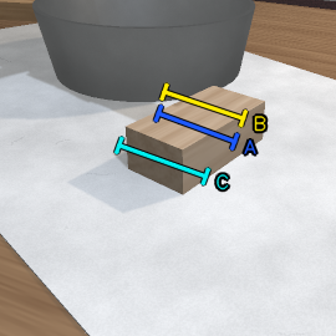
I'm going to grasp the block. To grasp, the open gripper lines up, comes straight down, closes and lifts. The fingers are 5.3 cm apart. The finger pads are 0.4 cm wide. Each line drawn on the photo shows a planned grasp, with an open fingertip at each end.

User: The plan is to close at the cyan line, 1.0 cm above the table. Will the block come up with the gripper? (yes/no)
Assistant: yes
